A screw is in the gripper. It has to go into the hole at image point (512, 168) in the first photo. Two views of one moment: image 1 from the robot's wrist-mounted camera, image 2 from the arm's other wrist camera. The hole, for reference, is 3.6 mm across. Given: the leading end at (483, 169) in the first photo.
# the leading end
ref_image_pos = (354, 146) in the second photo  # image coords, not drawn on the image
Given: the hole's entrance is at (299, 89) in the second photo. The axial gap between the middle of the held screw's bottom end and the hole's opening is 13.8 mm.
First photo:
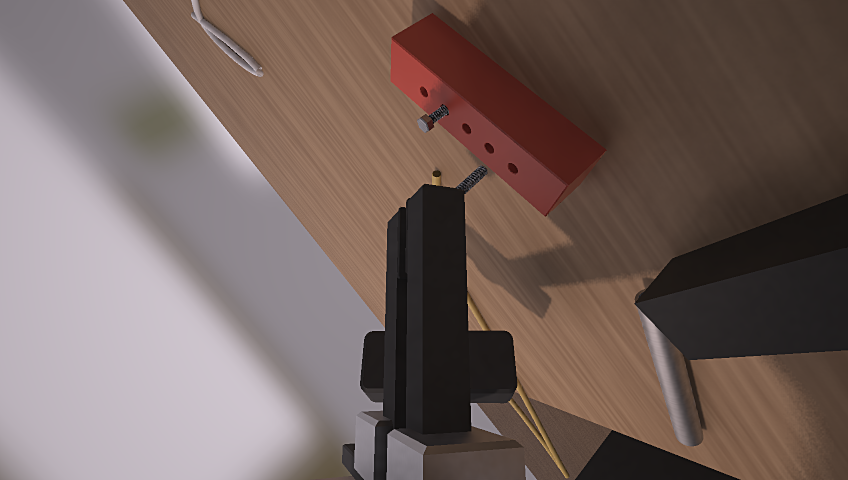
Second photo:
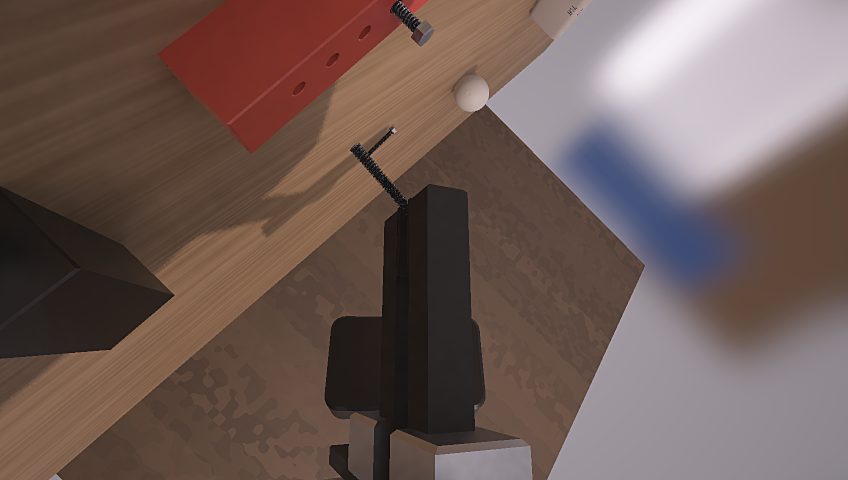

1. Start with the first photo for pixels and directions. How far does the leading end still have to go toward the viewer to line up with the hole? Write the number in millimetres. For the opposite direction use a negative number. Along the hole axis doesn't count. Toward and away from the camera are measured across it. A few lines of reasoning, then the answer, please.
The first photo: leading end at (483, 169), hole at (512, 168)
The second photo: leading end at (354, 146), hole at (299, 89)
Let g be the gap along the axis, d the offset away from the first photo's camera, and s the offset downward in the first photo
s ≈ -4.8 mm
In the first photo it looks 5.8 mm out along the axis: 0.82 g + 0.57 d + 0.01 s = 5.8
In the second photo it looks 16.8 mm out along the axis: 0.92 g - 0.33 d - 0.19 s = 16.8
Solving: g = 13.8 mm, d = -9.6 mm
Answer: -9.6
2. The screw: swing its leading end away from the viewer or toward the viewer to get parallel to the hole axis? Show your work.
If it were straight, the screw would be seen about 58° from end-on
It's seen about 53° from end-on
Its tail end leans 58 - 53 = 5° toward the viewer, so its leading end points away from the viewer
Answer: toward
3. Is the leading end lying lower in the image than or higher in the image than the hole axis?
higher
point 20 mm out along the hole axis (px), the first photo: (465, 208)
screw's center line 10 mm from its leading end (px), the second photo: (382, 179)
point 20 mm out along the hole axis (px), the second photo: (368, 158)
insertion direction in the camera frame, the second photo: [-0.71, -0.71, -0.02]
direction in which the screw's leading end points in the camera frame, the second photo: [-0.65, -0.76, -0.08]
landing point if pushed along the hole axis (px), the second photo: (311, 103)
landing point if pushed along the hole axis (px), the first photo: (517, 142)
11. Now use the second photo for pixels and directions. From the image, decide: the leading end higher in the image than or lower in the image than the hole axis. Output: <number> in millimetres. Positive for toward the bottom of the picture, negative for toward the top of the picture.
0.4
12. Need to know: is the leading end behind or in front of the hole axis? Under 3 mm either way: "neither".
behind
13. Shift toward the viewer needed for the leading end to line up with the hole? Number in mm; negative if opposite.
10.7
